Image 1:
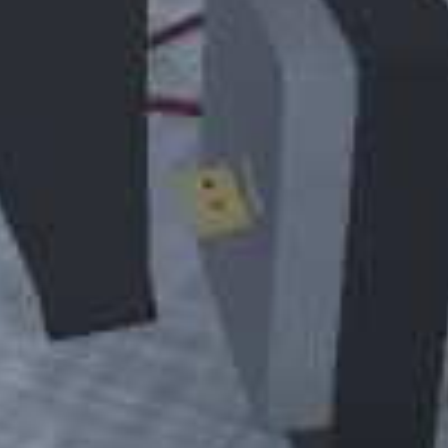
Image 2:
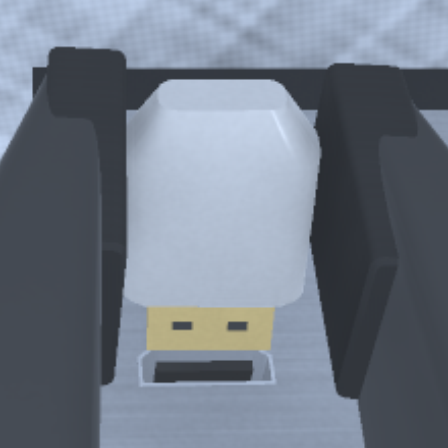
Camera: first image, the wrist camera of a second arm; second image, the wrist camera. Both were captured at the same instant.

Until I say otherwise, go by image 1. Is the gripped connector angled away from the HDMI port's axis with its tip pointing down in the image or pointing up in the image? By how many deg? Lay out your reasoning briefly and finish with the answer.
Tip at (240,198)
10 mm back along its center line: (180,213)
If it were straight, that would be at (179,203)
The difference has a component of 10.3 px down in the image
At about 6.12 px/mm, that's 10.3 / 6.12 = 1.7 mm
Its back end leans asin(1.7 / 10) = 10° that way, so its tip points up in the image
Final answer: up, 10°

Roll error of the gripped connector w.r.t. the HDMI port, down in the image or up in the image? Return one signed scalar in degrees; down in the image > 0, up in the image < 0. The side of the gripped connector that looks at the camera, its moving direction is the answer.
4

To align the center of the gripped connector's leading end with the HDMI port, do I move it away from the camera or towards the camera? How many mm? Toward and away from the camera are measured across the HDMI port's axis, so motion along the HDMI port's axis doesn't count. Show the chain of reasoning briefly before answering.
Image 1: tip at (240,198), HDMI port at (252,187)
Image 2: tip at (207,337), HDMI port at (205,362)
Let g be the gap along the axis, d the offset away from image 1's camera, and s the offset downward in image 1
s ≈ 1.7 mm
In image 1 it looks 2.2 mm out along the axis: 0.98 g + 0.2 d = 2.2
In image 2 it looks -0.4 mm across the axis (right is positive): 0.69 d - 0.72 s = -0.4
Solving: g = 2.0 mm, d = 1.2 mm
Final answer: towards, 1.2 mm
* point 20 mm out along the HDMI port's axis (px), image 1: (131,196)
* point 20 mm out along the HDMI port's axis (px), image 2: (226,257)
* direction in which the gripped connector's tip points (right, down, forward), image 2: [0.01, 0.77, 0.63]
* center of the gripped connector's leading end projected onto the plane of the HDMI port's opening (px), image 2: (205,346)
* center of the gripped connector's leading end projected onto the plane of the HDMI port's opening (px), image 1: (251,197)

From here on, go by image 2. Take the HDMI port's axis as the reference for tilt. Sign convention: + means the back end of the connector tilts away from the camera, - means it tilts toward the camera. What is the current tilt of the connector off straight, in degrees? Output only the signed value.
+8
